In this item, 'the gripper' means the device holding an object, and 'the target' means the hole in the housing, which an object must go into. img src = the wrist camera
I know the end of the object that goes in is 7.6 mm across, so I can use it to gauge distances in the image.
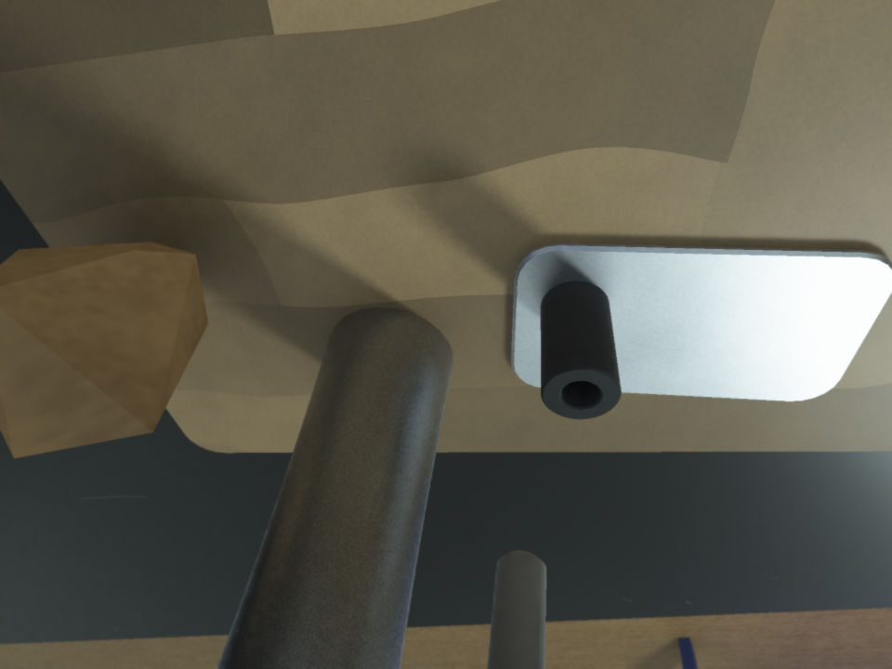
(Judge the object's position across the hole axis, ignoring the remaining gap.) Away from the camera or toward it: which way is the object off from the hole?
toward

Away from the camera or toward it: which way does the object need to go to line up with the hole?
away

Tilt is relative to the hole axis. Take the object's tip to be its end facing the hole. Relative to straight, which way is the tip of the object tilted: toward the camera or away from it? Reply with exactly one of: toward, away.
away

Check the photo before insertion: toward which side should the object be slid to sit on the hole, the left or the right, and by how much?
The right, 10.7 mm
